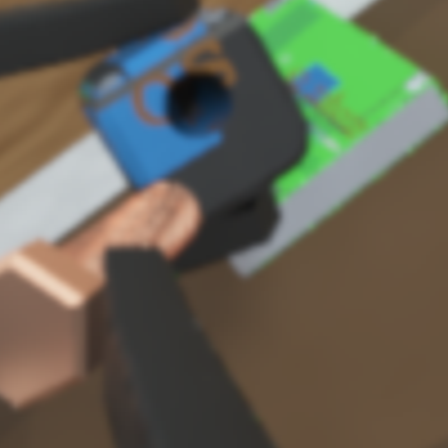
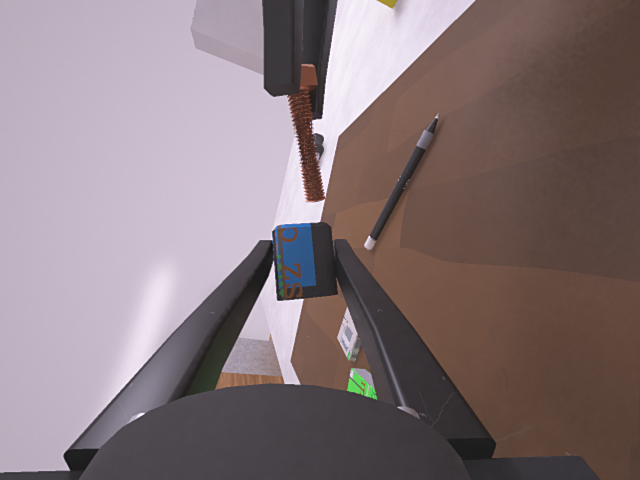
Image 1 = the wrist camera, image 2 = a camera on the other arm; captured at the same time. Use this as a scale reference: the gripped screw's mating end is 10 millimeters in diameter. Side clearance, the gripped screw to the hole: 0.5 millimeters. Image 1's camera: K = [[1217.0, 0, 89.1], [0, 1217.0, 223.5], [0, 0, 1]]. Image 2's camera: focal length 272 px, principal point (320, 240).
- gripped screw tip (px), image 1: (168, 215)
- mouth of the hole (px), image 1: (197, 104)
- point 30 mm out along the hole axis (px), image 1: (239, 117)
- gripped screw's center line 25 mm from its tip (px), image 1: (109, 260)
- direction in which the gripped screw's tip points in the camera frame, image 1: [0.36, -0.24, 0.90]
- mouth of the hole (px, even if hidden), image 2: (293, 228)
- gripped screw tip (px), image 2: (315, 200)
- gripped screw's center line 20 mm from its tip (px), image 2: (308, 156)
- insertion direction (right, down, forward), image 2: [0.09, 0.99, -0.13]
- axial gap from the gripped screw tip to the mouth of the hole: 10.5 mm
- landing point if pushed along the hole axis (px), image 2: (317, 221)
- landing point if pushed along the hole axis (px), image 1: (157, 205)
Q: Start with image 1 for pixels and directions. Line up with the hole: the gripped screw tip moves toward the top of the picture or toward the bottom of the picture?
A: up
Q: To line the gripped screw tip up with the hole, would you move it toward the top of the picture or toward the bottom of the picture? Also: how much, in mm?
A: up, 15.7 mm
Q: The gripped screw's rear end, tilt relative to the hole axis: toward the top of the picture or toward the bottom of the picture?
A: down
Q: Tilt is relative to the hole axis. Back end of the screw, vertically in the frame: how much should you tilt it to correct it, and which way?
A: 6°, up
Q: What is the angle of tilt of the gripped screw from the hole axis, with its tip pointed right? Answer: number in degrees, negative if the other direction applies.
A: 27
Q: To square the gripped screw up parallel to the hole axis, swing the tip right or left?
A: left
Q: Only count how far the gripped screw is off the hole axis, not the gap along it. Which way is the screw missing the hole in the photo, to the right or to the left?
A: It's missing it to the left.
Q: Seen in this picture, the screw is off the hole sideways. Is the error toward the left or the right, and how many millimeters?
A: Toward the left, 6.1 mm
